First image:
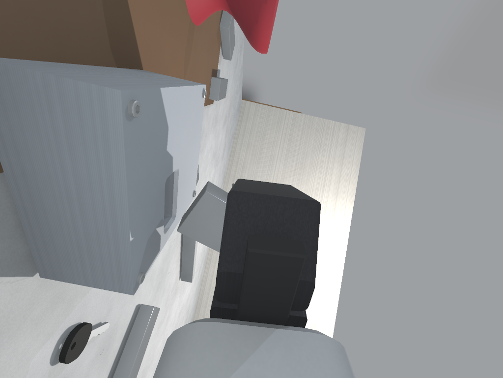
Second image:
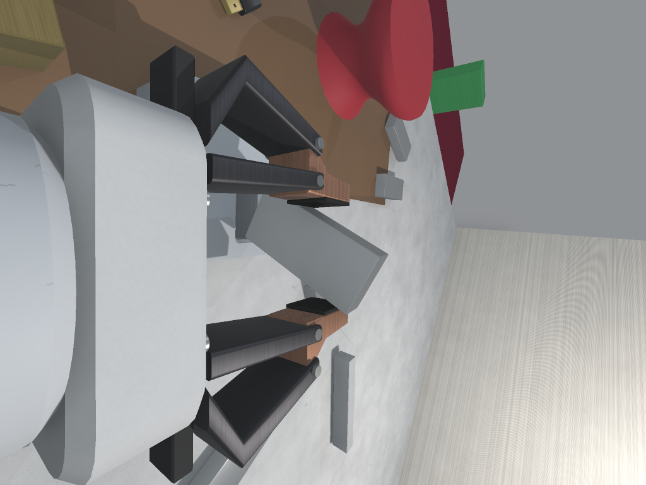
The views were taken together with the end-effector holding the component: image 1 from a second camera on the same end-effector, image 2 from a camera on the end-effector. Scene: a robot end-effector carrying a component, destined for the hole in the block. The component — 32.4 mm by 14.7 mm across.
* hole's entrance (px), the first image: (171, 201)
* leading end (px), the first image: (192, 205)
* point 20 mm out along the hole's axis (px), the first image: (204, 208)
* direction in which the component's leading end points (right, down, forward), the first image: [-0.80, -0.51, -0.31]
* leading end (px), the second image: (263, 212)
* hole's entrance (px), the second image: (249, 211)
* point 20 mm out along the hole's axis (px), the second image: (272, 213)
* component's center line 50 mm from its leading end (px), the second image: (331, 259)
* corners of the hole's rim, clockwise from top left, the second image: (238, 181), (260, 184), (258, 238), (237, 240)
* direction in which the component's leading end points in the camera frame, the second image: [-0.76, -0.51, 0.39]
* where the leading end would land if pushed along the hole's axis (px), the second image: (249, 211)
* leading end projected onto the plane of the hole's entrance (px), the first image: (171, 201)
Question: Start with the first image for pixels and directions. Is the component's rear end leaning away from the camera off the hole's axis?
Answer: yes
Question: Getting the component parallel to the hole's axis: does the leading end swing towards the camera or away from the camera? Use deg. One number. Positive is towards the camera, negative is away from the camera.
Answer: -20
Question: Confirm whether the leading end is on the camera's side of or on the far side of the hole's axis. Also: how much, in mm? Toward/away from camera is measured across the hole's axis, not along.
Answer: 0 mm
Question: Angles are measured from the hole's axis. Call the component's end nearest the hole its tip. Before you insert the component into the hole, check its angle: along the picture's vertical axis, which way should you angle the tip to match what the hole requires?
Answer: Down
